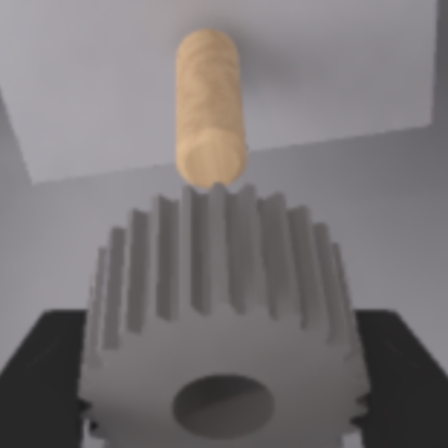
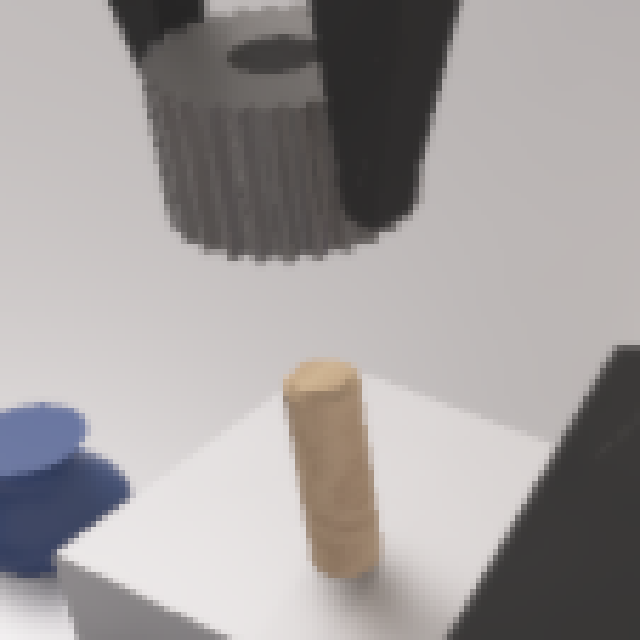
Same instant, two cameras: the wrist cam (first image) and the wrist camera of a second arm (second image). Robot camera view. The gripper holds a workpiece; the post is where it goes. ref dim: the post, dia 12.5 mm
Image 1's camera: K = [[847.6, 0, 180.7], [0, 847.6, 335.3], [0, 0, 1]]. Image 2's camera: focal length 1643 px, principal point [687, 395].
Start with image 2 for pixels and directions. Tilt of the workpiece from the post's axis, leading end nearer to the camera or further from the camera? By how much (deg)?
0°
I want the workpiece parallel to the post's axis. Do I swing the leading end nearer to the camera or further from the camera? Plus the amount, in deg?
0°
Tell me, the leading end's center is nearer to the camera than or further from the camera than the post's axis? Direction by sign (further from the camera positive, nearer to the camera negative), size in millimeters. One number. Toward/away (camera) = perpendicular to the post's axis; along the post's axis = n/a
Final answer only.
0
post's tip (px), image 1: [212, 164]
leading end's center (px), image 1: [217, 286]
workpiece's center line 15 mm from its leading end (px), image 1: [221, 361]
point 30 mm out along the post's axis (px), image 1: [217, 281]
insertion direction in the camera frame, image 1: [0.00, -0.72, 0.70]
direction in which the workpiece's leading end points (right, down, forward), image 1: [0.00, -0.72, 0.70]
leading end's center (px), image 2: [296, 199]
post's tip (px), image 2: [320, 375]
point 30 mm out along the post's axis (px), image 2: [295, 209]
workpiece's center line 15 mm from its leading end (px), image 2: [283, 107]
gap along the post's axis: 31 mm
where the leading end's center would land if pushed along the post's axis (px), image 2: [322, 374]
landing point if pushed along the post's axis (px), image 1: [212, 162]
